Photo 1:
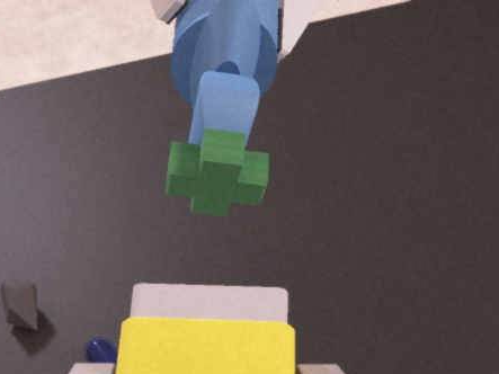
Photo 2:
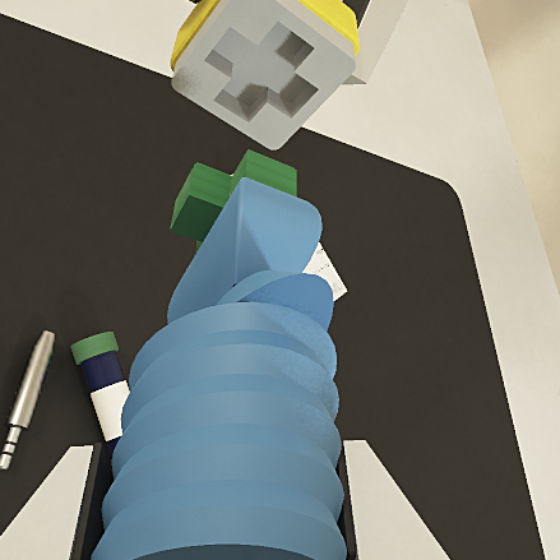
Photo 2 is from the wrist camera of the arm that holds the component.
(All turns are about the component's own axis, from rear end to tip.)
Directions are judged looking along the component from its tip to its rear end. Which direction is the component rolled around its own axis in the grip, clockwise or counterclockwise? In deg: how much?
Counterclockwise, 25.6 degrees

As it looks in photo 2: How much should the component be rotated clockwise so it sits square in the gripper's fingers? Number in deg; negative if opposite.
-25.6

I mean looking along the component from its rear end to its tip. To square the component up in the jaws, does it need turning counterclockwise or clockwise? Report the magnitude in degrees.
Counterclockwise, 25.6 degrees

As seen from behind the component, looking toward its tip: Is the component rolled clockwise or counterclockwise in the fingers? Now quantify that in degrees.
Clockwise, 25.6 degrees

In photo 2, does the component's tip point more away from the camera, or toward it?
Away
